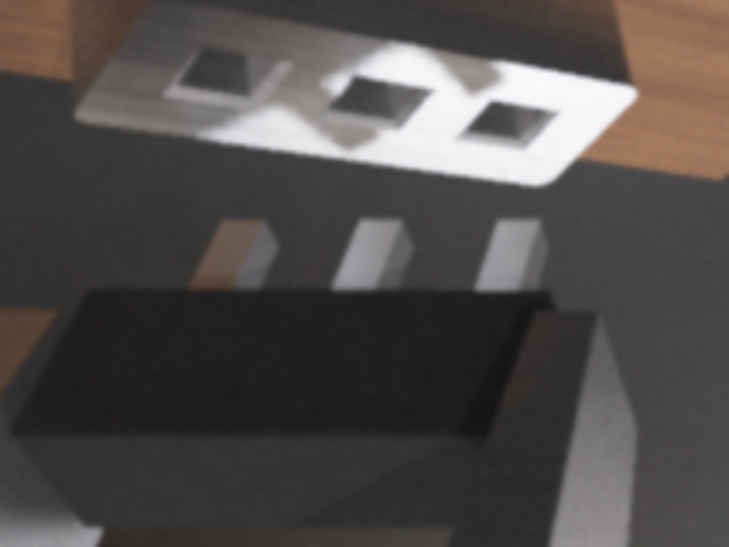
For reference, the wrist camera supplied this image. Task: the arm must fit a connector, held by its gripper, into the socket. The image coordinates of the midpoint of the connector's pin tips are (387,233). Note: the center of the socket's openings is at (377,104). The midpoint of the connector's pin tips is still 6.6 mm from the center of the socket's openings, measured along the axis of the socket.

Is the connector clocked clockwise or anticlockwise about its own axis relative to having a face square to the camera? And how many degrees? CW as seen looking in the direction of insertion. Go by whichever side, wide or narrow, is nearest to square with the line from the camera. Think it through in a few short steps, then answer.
Across its leading end, its midline runs from (230,233) to (544,233)
Square to the camera, that would run from (222,180) to (541,284)
So it's rolled about 30° anticlockwise
=> Anticlockwise, 30°
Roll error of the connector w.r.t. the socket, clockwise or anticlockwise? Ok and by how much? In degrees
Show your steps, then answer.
Across its leading end, its midline runs from (230,233) to (544,233)
Matched to the socket, that would run from (233,158) to (527,302)
So it's rolled about 43° anticlockwise
=> Anticlockwise, 43°
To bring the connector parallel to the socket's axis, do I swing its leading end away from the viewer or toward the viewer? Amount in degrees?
Toward, 13°
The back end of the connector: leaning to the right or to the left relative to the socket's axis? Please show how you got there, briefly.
Leading end at (387,233)
20 mm back along its center line: (312,421)
If it were straight, that would be at (417,444)
The difference has a component of 99.6 px to the left
At about 13.58 px/mm, that's 99.6 / 13.58 = 7.3 mm
Its back end leans asin(7.3 / 20) = 21° that way, so its leading end points to the right
=> Left
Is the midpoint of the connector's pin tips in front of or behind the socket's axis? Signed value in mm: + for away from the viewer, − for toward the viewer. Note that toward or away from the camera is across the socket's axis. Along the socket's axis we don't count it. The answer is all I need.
10.7
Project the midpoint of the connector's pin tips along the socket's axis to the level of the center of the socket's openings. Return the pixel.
(378,170)
